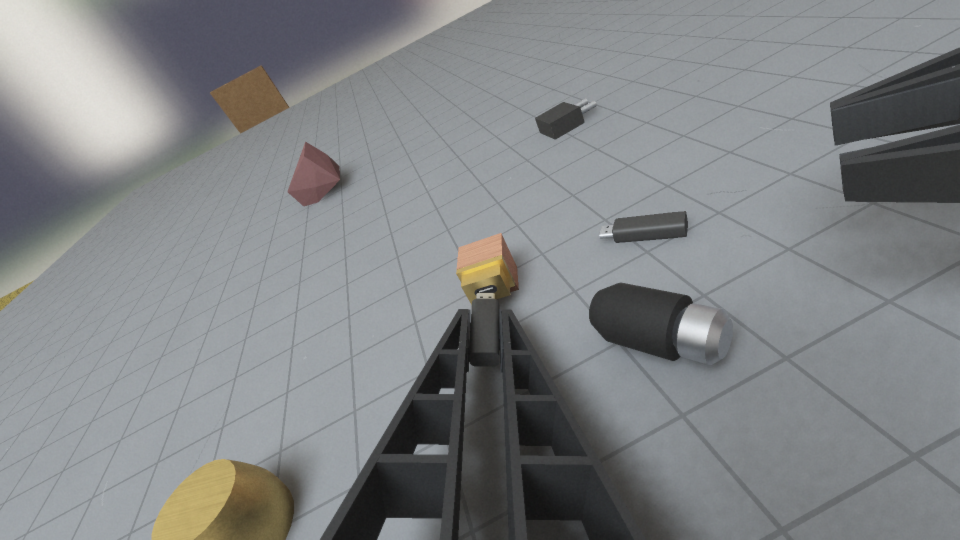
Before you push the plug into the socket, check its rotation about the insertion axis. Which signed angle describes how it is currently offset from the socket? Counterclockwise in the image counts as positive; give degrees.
-23°

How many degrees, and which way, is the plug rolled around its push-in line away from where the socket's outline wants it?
23° clockwise.

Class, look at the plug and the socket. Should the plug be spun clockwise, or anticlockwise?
anticlockwise
